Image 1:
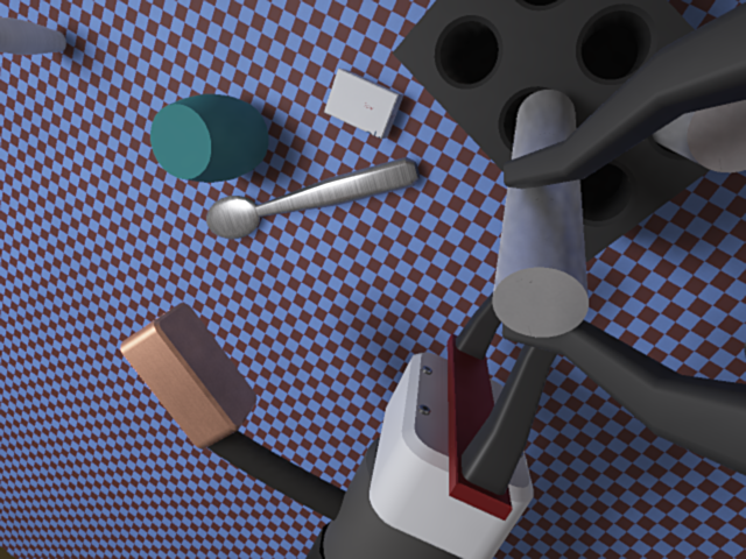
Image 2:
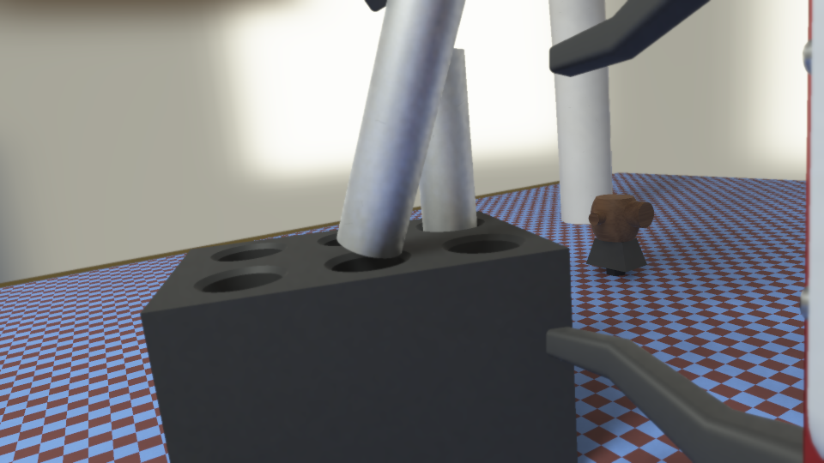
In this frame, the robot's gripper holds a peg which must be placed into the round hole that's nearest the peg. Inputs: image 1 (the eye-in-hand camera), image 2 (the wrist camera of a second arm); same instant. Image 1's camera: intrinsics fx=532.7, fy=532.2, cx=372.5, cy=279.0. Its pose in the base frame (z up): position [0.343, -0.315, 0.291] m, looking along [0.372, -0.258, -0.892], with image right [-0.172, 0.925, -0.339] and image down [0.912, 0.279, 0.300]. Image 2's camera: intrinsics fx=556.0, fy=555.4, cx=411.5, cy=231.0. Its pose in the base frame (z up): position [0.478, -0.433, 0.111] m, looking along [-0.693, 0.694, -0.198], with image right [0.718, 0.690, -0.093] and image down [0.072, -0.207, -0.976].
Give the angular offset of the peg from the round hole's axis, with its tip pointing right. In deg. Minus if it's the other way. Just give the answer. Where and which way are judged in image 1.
-4
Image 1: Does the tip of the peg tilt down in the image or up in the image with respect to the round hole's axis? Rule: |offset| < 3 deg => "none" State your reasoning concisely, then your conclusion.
Tip at (545, 117)
50 mm back along its center line: (543, 181)
If it were straight, that would be at (537, 121)
The difference has a component of 60.5 px down in the image
At about 3.49 px/mm, that's 60.5 / 3.49 = 17.3 mm
Its tail end leans asin(17.3 / 50) = 20° that way, so its tip points up in the image
So: Up
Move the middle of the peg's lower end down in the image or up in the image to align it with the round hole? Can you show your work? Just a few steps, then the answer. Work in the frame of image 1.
Tip at (545, 117), round hole at (533, 122)
Gap along the axis ≈ 3.7 mm
Pushed straight in, it lands at (546, 116)
Its miss has a component of 6.4 px up in the image
Scale that way ≈ 2.76 px/mm
Offset = 6.4 / 2.76 = 2.3 mm
So: Down
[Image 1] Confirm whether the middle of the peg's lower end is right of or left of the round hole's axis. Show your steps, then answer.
Tip at (545, 117), round hole at (533, 122)
Gap along the axis ≈ 3.7 mm
Pushed straight in, it lands at (546, 116)
Its miss has a component of 12.3 px right
Scale that way ≈ 2.74 px/mm
Offset = 12.3 / 2.74 = 4.5 mm
So: Right
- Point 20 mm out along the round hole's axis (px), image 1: (529, 125)
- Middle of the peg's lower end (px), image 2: (369, 243)
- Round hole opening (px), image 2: (367, 259)
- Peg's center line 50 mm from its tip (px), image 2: (407, 80)
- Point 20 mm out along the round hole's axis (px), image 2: (360, 193)
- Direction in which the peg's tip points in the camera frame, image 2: [-0.24, 0.92, 0.32]
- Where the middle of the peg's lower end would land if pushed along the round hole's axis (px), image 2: (370, 255)
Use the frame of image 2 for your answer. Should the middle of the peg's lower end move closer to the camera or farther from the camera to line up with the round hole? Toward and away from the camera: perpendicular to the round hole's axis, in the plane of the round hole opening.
Closer
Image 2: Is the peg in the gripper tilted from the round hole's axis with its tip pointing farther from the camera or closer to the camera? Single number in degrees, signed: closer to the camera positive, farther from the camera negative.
-10
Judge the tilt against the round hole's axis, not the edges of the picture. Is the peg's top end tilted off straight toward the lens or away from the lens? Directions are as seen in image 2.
Toward the lens, 10 degrees.
